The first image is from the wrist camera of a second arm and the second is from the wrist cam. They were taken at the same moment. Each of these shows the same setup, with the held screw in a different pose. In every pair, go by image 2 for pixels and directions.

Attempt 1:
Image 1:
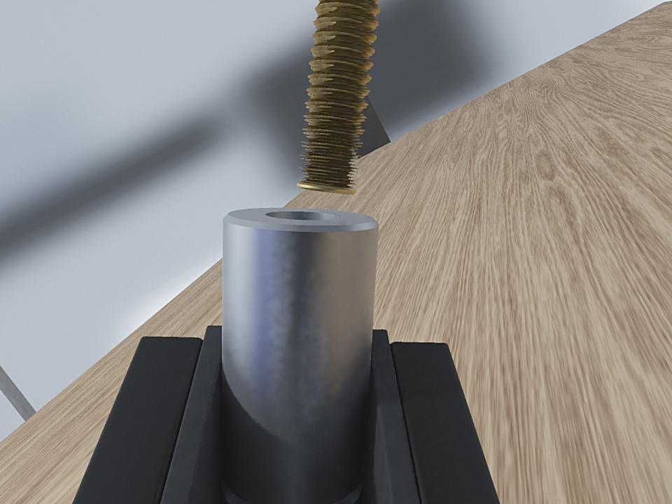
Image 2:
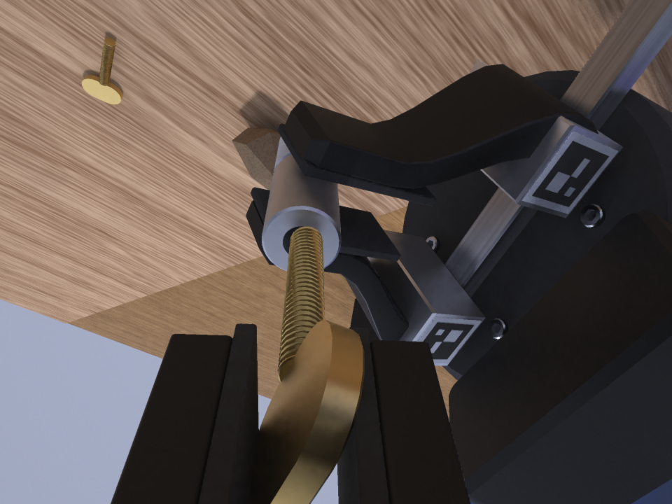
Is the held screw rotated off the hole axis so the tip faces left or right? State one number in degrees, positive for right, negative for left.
0
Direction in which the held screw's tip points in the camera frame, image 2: [-0.03, -0.47, 0.88]

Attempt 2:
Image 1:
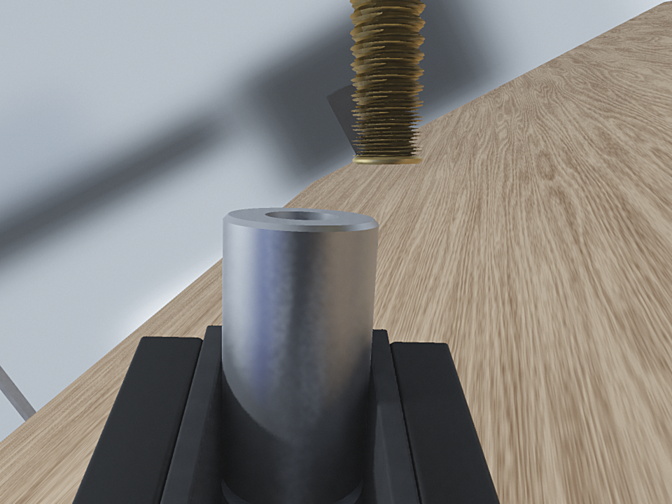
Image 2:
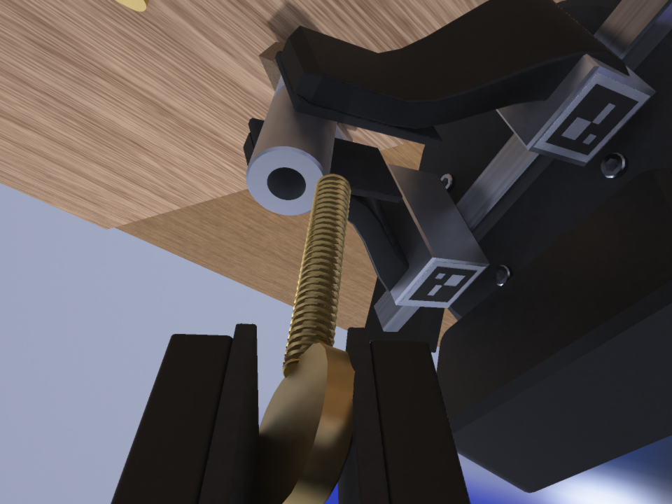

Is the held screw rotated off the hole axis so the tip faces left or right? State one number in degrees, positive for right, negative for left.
0
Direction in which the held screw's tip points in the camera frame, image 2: [0.09, -0.71, 0.70]

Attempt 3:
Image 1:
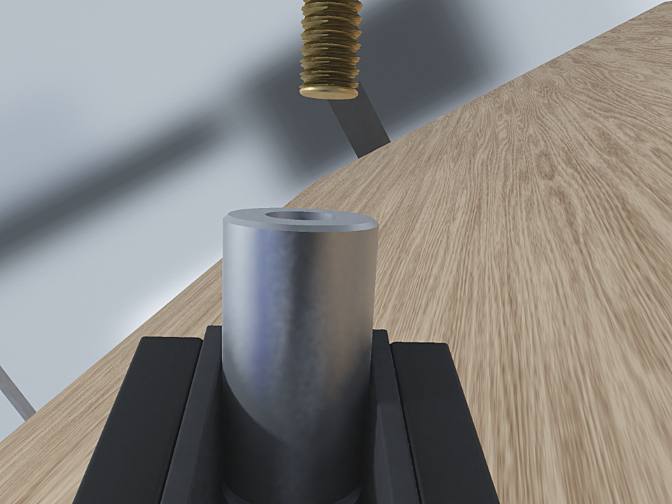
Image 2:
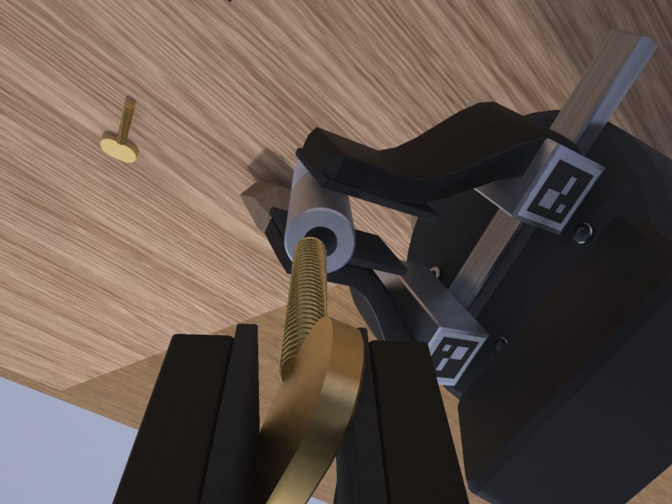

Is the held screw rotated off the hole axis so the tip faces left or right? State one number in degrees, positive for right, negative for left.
+1
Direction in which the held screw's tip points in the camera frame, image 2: [-0.02, -0.41, 0.91]

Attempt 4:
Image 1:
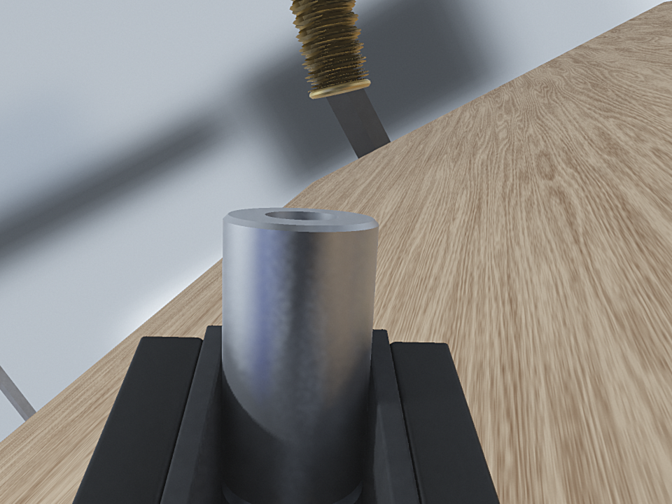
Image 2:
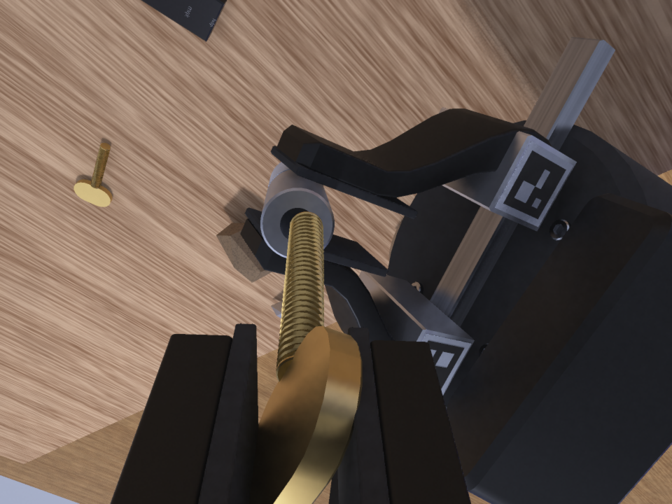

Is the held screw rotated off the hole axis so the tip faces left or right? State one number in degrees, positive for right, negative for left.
+3
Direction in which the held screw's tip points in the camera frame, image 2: [-0.03, -0.54, 0.84]

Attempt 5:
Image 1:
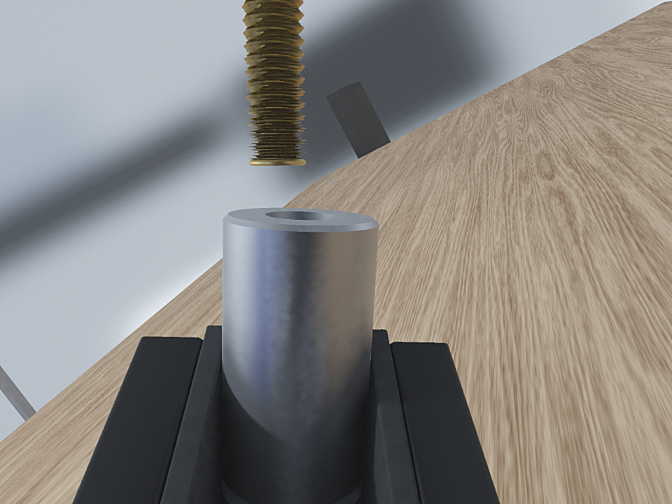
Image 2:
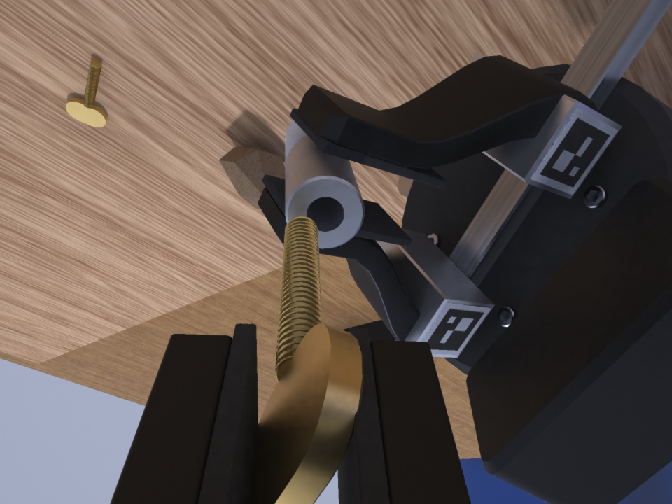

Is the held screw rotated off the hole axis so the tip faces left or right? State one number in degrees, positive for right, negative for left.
+2
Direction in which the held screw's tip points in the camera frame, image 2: [-0.05, -0.52, 0.86]
